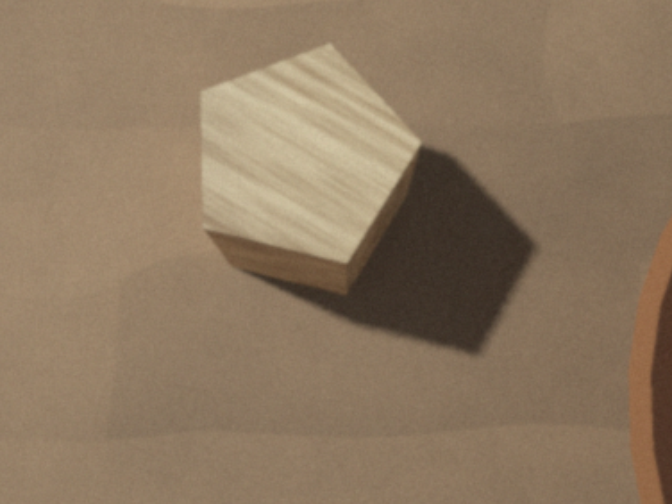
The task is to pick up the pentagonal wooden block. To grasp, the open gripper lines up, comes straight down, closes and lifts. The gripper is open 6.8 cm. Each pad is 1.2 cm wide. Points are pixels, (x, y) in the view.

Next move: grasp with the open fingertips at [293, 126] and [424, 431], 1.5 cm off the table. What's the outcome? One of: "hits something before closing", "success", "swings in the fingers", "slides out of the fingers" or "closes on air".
hits something before closing
